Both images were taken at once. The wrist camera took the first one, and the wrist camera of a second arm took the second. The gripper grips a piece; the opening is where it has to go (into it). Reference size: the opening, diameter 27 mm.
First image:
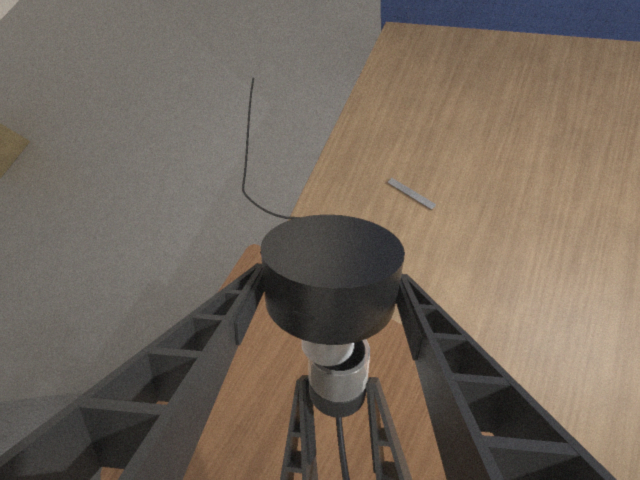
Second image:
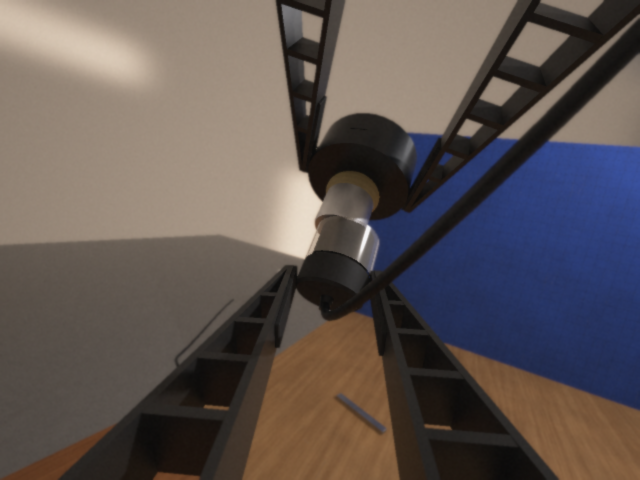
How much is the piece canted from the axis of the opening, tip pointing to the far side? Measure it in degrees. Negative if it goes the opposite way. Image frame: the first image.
0

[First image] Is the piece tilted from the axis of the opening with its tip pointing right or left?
Left
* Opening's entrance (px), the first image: (338, 347)
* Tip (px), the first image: (327, 344)
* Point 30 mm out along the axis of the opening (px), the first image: (339, 302)
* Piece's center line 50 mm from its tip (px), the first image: (331, 262)
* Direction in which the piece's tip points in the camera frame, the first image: [-0.02, 0.87, 0.49]
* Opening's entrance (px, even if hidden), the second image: (347, 236)
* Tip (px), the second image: (337, 231)
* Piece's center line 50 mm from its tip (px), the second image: (363, 166)
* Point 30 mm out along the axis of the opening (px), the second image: (362, 193)
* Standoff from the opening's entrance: 1.2 mm
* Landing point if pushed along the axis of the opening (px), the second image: (336, 232)
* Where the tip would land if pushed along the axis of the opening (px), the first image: (327, 346)

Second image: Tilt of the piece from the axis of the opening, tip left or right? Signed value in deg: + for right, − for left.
-2

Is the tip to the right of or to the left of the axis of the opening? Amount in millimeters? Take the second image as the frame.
Left, 5.8 mm
